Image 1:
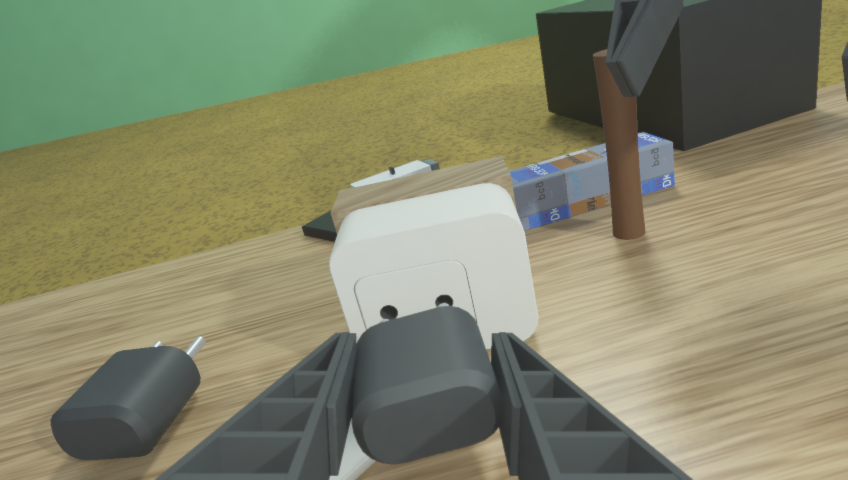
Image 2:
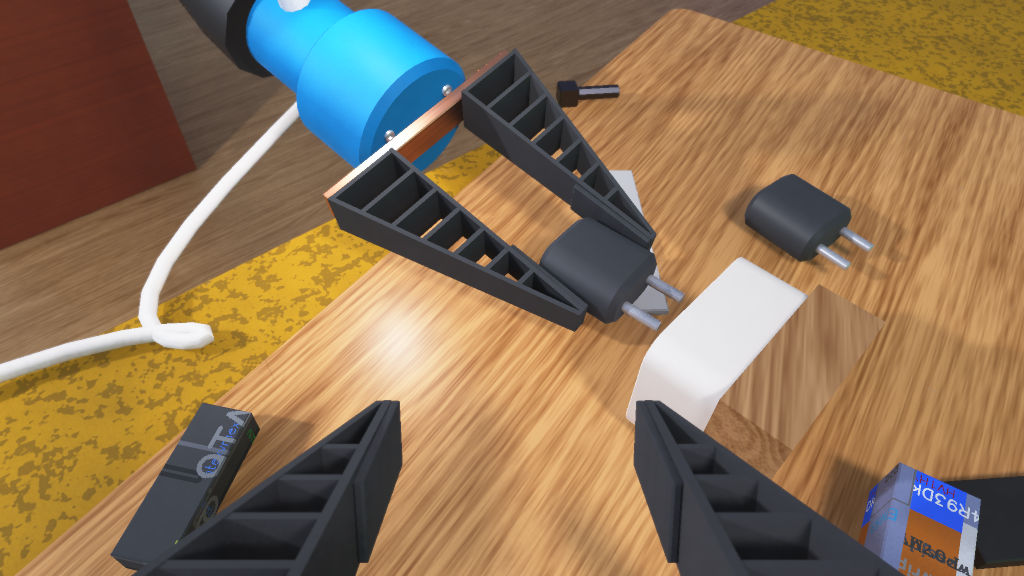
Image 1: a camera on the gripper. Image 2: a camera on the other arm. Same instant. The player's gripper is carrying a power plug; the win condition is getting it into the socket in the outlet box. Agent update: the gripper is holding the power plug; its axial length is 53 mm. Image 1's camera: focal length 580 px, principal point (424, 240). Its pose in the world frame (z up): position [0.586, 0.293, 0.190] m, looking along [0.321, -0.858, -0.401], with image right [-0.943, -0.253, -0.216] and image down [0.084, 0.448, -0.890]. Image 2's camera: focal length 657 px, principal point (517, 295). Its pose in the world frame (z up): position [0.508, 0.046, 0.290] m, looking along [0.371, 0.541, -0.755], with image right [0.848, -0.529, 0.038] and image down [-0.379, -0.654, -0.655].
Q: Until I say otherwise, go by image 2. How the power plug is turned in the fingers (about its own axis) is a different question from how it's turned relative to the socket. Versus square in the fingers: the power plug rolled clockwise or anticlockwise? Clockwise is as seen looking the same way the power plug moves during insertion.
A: Anticlockwise
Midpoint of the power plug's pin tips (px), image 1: (414, 316)
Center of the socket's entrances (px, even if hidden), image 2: (692, 332)
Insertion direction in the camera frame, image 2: [0.73, 0.53, -0.43]
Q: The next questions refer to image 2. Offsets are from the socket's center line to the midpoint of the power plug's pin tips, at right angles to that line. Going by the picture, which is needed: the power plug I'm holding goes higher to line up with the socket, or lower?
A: lower
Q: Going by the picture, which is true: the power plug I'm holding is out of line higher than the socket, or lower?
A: higher
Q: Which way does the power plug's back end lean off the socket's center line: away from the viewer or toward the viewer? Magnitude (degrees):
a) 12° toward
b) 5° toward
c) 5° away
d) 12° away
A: b
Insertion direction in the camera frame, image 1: [0.00, -0.41, 0.91]
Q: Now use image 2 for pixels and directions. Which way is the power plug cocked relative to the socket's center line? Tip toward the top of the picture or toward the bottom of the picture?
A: Up
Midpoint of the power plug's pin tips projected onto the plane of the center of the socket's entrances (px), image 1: (415, 299)
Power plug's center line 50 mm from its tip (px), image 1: (428, 418)
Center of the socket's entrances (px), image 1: (416, 307)
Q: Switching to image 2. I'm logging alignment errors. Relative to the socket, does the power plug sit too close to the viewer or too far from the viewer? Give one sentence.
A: It sits too close to the viewer.
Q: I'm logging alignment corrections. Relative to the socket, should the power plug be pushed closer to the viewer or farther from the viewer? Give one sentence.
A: It should be pushed farther from the viewer.
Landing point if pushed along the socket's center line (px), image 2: (694, 327)
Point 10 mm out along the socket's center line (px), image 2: (670, 318)
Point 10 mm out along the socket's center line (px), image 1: (416, 323)
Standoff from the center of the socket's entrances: 10.5 mm
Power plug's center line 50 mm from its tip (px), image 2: (565, 250)
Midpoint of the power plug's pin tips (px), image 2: (671, 312)
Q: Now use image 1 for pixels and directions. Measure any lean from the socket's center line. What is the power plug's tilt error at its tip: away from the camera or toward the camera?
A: The tip is off by 3° away from the camera.
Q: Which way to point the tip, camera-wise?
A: Toward the camera.
